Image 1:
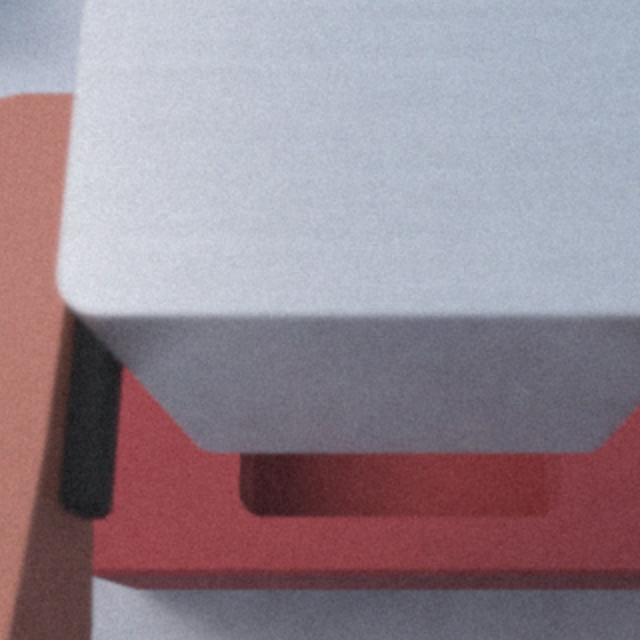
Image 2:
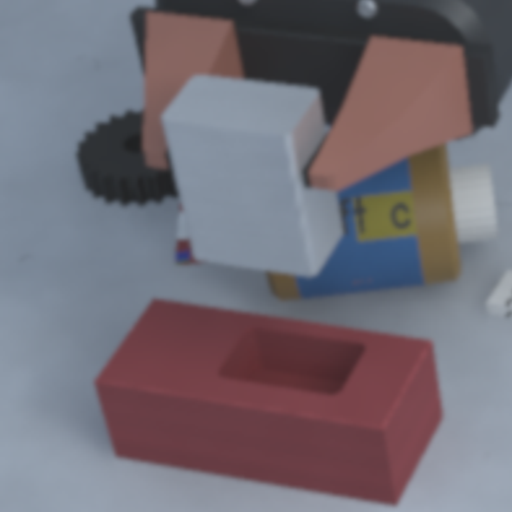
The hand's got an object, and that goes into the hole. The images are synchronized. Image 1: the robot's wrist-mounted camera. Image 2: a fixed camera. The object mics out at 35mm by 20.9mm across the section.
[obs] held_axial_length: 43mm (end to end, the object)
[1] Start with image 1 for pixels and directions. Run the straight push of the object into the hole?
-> Yes. It's lined up and straight, so push it straight in.
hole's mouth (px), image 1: (400, 417)
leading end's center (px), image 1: (399, 329)
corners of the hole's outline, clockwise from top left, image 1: (246, 322), (555, 322), (564, 517), (237, 517)
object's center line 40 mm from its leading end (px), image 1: (399, 146)
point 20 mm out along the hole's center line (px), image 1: (401, 379)
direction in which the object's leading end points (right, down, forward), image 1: [0.00, 0.35, 0.94]
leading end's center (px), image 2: (268, 244)
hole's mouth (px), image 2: (291, 360)
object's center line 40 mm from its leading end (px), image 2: (242, 114)
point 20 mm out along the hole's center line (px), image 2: (280, 302)
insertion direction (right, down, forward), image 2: [0.07, 0.73, 0.68]
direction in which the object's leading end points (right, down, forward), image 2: [0.07, 0.73, 0.68]
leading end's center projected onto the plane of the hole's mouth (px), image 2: (292, 360)
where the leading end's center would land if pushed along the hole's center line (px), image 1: (399, 416)
